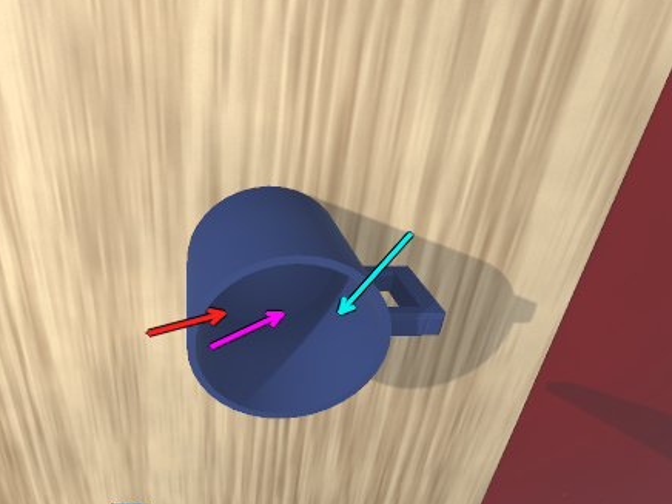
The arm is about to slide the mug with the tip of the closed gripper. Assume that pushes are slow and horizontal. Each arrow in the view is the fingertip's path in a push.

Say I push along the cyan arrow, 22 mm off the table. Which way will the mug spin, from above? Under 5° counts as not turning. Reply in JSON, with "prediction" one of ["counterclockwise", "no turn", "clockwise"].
{"prediction": "clockwise"}
